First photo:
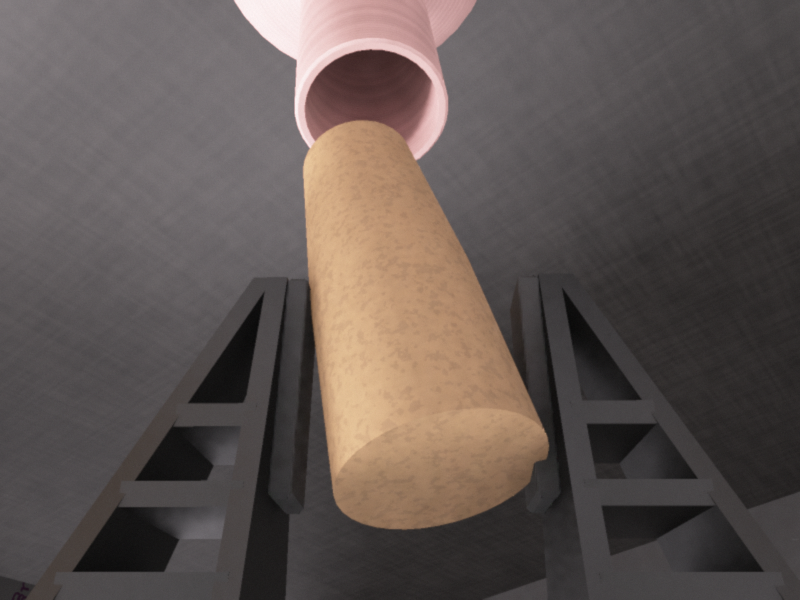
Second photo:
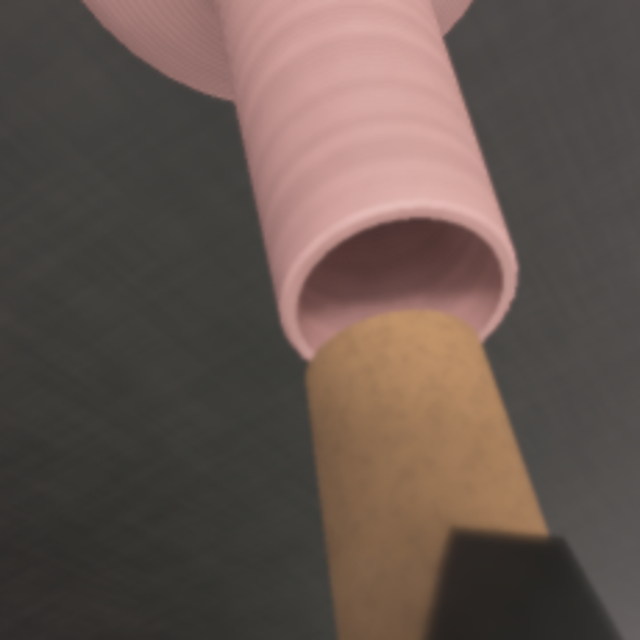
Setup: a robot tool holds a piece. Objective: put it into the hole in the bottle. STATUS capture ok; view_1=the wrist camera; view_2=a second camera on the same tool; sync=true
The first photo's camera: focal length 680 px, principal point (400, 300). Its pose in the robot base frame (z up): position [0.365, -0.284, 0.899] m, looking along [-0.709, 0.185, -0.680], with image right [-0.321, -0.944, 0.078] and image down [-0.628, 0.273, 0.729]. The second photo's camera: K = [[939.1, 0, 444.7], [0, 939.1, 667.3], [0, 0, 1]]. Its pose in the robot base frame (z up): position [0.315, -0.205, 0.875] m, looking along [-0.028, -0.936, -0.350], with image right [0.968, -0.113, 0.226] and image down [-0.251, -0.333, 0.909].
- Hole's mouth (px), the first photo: (372, 113)
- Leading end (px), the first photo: (358, 169)
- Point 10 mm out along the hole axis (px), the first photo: (376, 156)
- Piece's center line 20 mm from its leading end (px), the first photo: (387, 272)
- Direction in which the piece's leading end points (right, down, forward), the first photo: [-0.20, -0.70, 0.68]
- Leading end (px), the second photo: (394, 366)
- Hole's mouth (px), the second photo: (401, 304)
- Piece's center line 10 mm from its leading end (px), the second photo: (420, 478)
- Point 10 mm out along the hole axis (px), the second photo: (426, 397)
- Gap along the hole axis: 8.6 mm
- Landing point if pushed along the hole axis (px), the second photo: (372, 284)
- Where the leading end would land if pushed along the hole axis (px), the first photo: (356, 132)
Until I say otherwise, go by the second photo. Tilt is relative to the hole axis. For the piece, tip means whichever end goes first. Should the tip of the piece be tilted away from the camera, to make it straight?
Yes
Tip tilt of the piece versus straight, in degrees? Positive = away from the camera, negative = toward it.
-7°
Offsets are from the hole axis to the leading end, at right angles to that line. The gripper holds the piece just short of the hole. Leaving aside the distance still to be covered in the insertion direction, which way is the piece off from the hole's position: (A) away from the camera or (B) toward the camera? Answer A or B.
B
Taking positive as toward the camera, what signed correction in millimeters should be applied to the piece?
-3.2 mm
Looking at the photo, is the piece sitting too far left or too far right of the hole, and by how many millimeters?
Too far left, 1.9 mm
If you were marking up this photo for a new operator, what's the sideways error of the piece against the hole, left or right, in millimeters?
Left, 1.9 mm
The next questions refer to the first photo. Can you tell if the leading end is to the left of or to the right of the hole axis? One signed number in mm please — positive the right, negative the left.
-2.4
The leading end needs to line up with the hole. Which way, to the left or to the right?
Right
